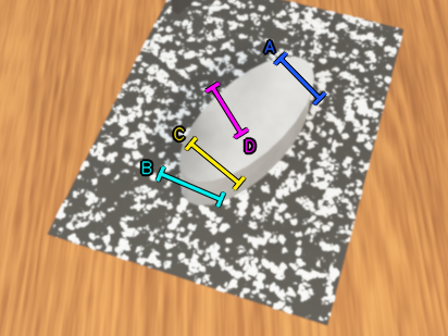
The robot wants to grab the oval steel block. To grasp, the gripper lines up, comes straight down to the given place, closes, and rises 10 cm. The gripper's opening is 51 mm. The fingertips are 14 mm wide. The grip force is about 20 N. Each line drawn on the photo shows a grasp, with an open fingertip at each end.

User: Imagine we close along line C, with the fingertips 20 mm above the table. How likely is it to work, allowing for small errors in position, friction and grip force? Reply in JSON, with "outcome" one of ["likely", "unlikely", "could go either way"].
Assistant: {"outcome": "unlikely"}
